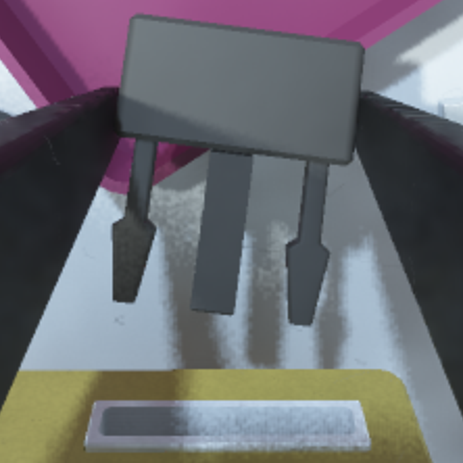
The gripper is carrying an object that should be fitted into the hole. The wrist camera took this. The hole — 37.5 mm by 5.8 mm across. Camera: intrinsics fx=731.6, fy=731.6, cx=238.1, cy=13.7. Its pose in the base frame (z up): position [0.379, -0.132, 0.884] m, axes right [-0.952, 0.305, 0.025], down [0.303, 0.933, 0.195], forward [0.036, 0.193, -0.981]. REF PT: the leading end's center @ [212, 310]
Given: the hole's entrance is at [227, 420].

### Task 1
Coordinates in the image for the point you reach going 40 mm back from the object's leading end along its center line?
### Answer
[242, 68]
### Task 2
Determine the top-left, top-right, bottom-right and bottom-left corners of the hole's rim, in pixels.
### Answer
[103, 406], [350, 406], [357, 434], [97, 435]
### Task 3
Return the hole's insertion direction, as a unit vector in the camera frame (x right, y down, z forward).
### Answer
[-0.02, 0.98, 0.19]
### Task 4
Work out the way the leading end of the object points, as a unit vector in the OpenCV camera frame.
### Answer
[-0.13, 0.98, -0.12]
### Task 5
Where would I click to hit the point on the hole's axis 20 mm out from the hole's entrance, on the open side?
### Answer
[230, 298]
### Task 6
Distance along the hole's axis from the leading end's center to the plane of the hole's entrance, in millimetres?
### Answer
8.9 mm
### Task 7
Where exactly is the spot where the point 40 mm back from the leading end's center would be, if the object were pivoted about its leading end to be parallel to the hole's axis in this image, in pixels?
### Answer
[214, 75]
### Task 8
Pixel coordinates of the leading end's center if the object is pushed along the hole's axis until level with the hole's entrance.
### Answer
[211, 358]
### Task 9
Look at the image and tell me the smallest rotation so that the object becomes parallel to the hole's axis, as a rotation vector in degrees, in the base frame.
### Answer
[-17, 6, 7]
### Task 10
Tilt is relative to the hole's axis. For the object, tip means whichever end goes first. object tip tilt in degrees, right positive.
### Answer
-7
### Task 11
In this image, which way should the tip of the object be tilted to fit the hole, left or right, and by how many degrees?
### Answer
Right, 7 degrees
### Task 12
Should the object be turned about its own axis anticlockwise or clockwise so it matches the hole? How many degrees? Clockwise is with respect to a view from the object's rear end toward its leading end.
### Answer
Anticlockwise, 2°
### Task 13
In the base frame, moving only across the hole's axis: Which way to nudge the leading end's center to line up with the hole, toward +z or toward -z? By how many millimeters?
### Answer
+z, 14.0 mm
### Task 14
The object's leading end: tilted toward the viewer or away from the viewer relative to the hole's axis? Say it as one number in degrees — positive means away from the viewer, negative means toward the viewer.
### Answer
-18
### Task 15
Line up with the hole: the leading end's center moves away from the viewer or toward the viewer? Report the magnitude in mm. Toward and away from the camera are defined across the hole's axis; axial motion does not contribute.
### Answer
Toward, 14.0 mm
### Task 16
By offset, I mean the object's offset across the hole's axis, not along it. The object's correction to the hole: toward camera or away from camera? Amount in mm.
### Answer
Toward camera, 14.0 mm.
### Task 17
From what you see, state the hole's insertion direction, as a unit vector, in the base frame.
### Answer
[0.32, 0.95, 0.00]
